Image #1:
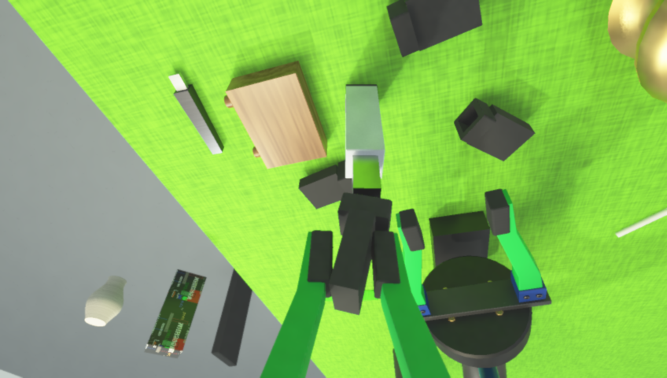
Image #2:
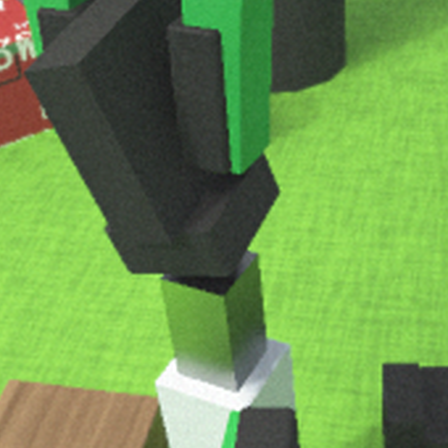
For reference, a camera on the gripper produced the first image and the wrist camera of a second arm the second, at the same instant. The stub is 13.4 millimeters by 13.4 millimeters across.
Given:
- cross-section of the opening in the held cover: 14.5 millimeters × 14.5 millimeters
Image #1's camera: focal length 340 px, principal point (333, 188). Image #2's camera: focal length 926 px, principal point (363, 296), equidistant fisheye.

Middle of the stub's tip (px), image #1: (366, 197)
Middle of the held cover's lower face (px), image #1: (367, 209)
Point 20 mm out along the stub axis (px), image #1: (368, 230)
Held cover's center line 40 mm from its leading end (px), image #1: (347, 290)
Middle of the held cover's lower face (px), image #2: (204, 231)
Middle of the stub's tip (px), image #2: (209, 265)
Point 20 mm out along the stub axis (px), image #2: (197, 174)
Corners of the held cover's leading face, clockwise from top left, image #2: (181, 191), (284, 189), (232, 278), (125, 274)
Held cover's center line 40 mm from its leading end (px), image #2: (110, 40)
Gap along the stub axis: 7.8 mm
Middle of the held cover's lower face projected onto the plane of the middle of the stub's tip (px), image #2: (209, 265)
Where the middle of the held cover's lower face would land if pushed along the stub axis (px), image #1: (366, 197)

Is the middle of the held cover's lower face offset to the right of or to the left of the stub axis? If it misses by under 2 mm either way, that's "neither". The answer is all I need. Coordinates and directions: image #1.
neither

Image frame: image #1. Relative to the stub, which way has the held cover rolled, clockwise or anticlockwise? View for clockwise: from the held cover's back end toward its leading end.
Anticlockwise

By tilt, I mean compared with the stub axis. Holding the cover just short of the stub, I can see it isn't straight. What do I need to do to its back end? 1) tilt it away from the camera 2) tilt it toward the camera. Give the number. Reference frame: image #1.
2

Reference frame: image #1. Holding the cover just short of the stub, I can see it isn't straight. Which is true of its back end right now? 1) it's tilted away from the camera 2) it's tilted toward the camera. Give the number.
1

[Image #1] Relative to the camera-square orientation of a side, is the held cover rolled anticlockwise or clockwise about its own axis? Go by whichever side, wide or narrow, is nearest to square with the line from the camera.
Anticlockwise

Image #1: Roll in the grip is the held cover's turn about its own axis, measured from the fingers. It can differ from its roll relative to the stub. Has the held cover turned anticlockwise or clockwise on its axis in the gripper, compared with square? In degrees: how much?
Anticlockwise, 4°

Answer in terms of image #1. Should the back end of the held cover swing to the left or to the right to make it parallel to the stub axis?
Right

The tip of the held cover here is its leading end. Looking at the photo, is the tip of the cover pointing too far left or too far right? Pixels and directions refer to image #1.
It's pointing too far right.
